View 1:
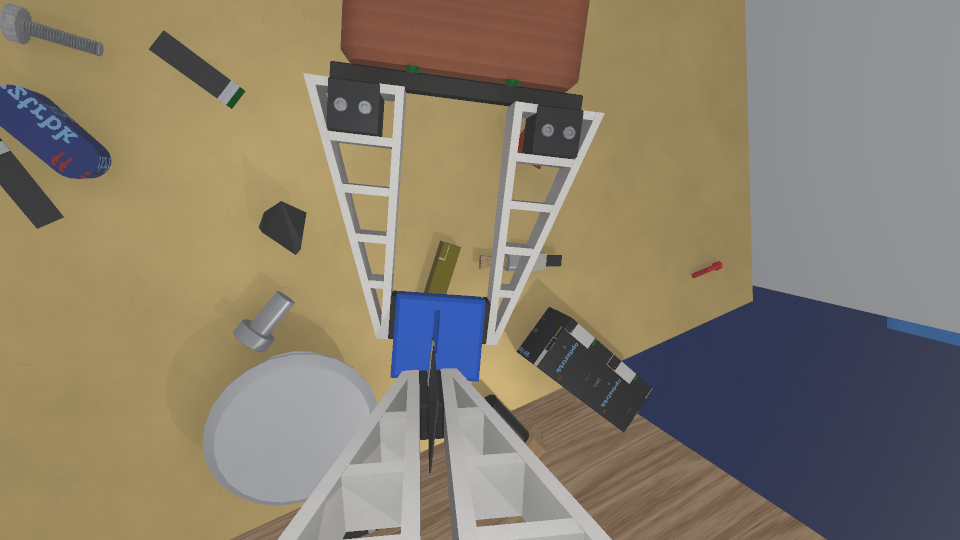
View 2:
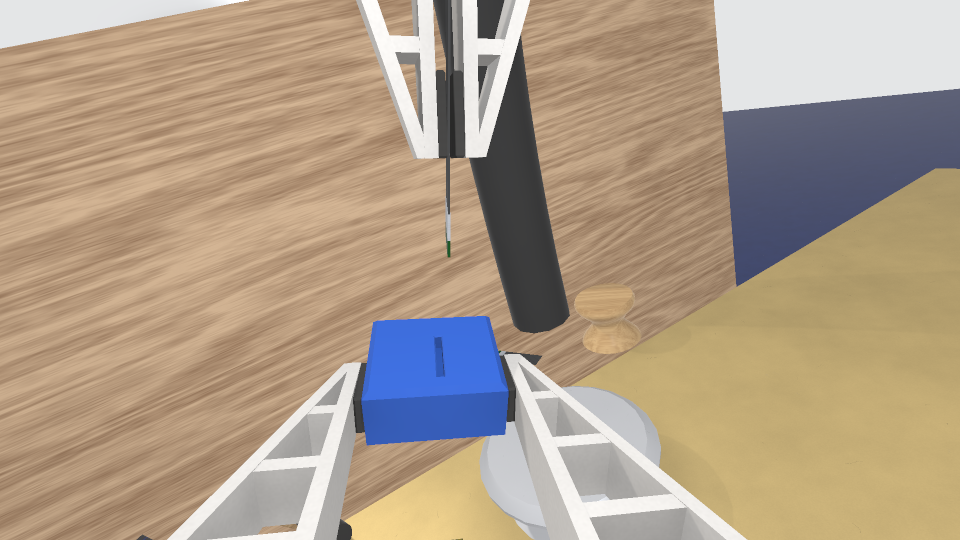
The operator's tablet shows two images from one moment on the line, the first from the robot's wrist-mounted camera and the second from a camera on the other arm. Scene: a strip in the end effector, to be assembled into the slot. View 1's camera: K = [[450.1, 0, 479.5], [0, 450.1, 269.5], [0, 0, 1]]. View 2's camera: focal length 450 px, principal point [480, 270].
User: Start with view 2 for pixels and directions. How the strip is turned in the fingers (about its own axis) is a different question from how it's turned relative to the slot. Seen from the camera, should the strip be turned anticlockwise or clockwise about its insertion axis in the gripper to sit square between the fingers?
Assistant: Anticlockwise
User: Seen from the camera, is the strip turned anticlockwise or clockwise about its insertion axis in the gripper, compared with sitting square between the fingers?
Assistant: Clockwise
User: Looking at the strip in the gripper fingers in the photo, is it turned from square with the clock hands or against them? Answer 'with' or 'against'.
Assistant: with
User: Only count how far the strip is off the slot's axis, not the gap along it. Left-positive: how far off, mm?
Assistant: -2.3 mm
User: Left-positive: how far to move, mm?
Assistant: 2.3 mm
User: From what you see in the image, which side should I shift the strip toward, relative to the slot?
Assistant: The left
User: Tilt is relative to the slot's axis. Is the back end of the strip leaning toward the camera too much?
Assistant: No
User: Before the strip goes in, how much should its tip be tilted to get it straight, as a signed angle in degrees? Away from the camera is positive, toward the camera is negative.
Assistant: +3°
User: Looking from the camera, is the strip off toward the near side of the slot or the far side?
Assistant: Far side
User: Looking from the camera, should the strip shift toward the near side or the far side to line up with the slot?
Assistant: Near side
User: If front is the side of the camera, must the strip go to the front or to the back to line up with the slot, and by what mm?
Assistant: To the front, 4.4 mm.
